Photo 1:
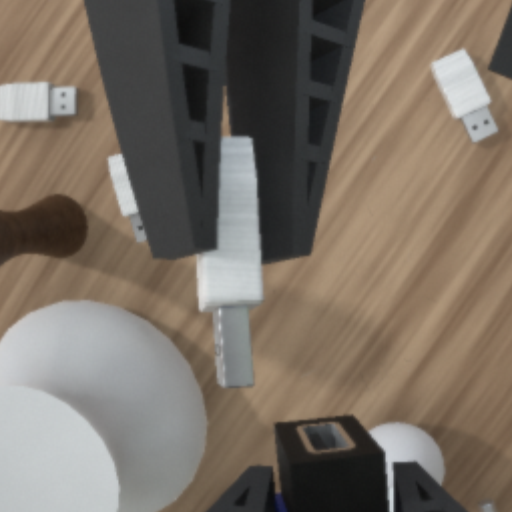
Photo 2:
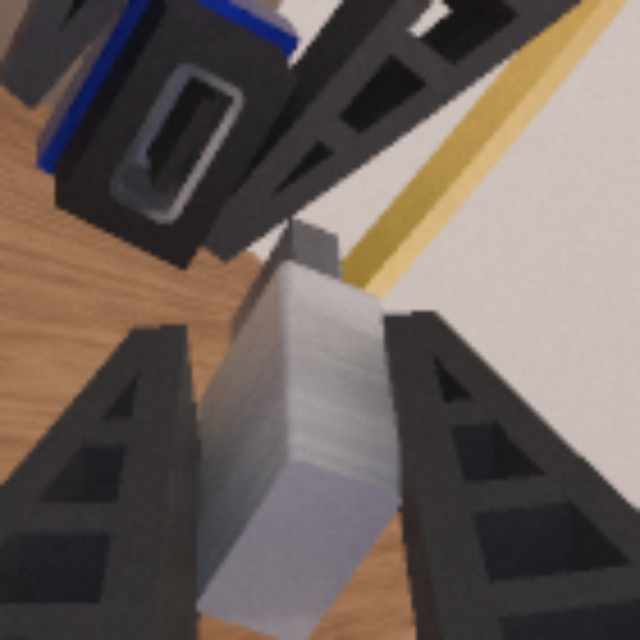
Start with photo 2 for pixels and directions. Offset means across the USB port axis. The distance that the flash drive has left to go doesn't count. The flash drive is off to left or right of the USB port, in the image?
Right

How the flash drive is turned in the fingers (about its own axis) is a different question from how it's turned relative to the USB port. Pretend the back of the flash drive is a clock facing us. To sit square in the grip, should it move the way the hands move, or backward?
It should move backward, 30°.

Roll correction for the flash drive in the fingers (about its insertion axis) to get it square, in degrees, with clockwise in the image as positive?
-30°

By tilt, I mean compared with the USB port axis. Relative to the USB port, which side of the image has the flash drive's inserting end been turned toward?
Right

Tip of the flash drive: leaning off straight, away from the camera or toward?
Toward

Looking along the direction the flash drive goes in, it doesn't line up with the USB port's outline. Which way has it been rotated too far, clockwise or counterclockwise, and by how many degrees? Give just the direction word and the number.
counterclockwise 4

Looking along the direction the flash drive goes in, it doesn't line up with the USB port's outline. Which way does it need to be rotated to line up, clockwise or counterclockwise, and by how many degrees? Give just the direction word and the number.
clockwise 4

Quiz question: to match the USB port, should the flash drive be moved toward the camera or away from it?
Toward it

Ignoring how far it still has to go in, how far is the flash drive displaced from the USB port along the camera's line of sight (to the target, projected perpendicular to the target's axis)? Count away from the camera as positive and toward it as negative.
+11.7 mm
